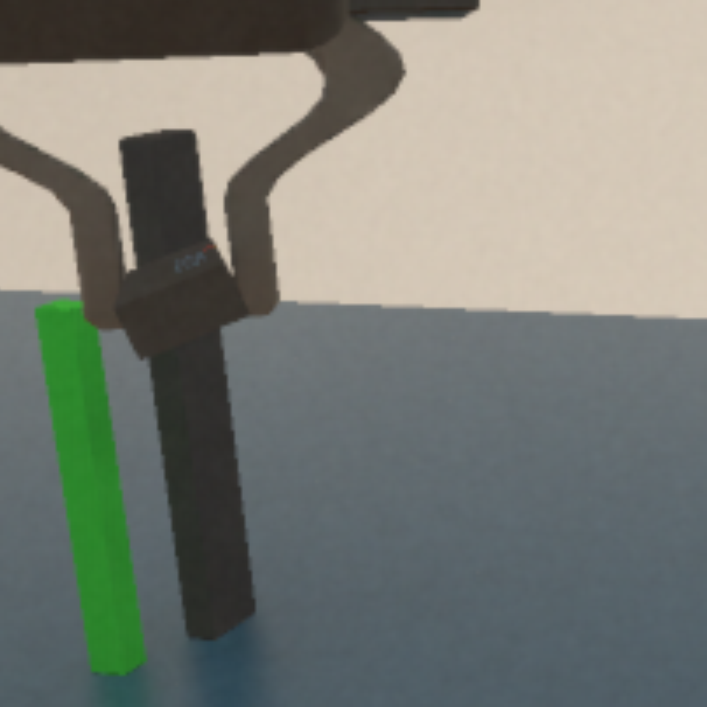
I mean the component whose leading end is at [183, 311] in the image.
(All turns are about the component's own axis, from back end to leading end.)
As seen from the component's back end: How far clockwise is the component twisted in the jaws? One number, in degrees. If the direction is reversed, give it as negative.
18

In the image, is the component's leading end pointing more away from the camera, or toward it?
Toward

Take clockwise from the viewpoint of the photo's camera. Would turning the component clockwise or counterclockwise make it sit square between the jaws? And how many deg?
Clockwise, 18°
